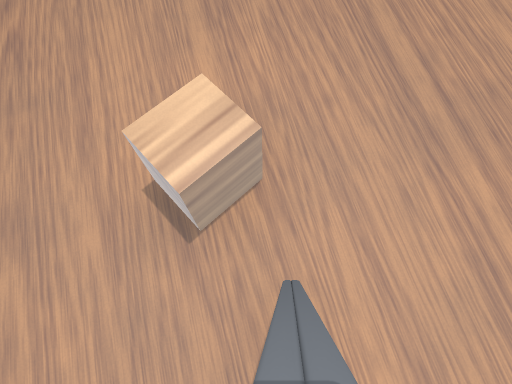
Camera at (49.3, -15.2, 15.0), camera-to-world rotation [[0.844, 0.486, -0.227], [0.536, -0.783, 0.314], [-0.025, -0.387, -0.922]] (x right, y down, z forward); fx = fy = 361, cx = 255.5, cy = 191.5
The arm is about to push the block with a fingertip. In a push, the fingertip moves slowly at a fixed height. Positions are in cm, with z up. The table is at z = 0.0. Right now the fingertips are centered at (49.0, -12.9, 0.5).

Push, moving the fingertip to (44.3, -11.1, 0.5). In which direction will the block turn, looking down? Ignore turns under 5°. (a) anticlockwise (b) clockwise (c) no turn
c
